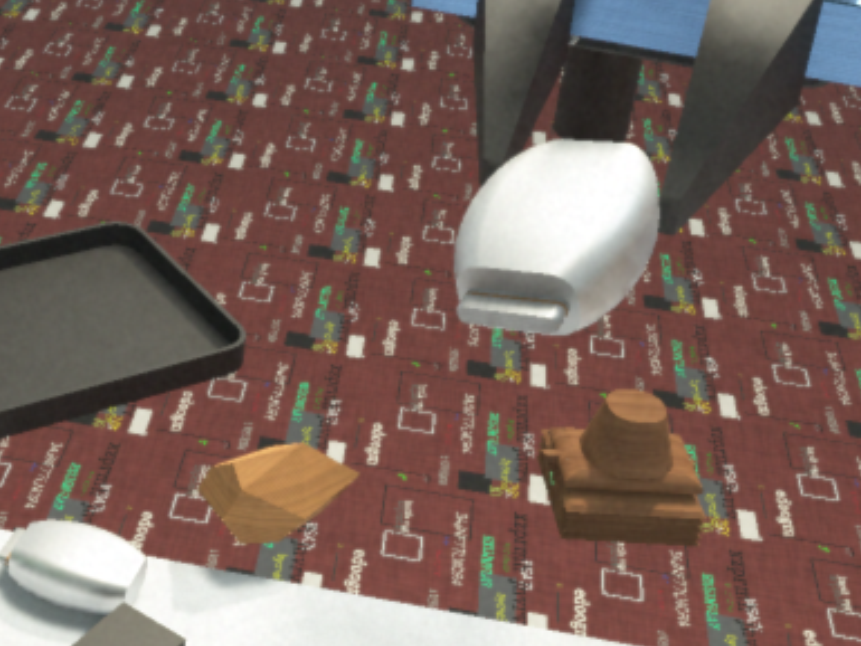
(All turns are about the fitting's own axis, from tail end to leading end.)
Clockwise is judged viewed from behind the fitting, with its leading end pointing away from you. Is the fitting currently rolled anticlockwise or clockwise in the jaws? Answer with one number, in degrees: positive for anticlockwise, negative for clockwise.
-14
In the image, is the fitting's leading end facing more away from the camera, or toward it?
Toward
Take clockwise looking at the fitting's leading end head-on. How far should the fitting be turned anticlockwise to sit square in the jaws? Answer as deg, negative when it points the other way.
-14
